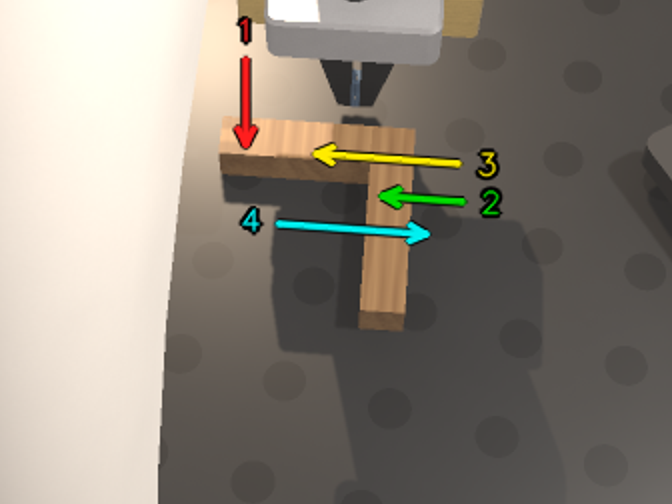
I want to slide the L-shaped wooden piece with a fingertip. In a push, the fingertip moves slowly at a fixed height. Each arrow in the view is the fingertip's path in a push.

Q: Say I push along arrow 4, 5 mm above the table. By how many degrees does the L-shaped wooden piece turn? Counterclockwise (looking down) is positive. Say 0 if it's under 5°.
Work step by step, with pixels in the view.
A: The push goes from (278, 223) to (425, 234).
In the view, it goes mostly right.
The center of mass is at (347, 193). Projected to the push's height, it's at (347, 198).
The push's line passes below the center of mass.
Pushing right, below the center of mass, turns it counterclockwise.
Answer: 18
